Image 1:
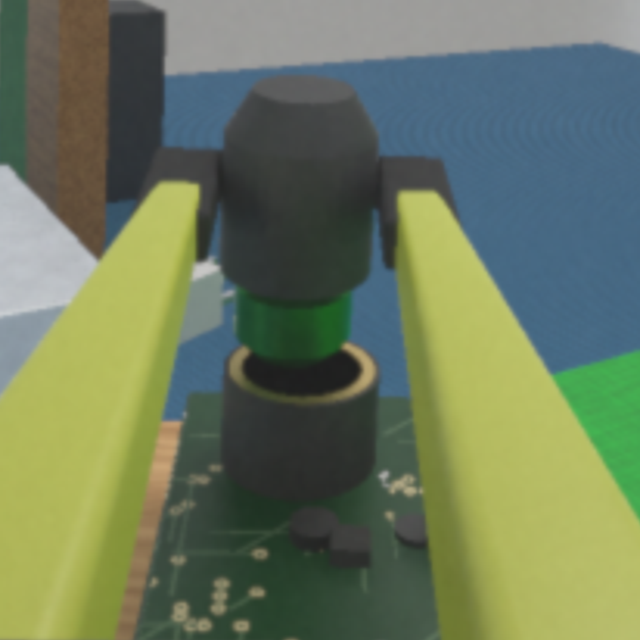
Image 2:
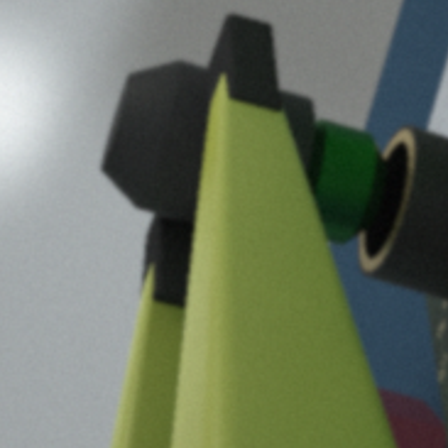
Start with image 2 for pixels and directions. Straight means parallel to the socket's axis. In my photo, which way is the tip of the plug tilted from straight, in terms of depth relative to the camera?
Away from the camera
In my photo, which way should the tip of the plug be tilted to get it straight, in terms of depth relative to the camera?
Toward the camera
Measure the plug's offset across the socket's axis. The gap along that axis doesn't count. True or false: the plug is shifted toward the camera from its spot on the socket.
False
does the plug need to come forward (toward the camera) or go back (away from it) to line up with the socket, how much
forward, 4 mm
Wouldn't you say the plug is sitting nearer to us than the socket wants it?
No
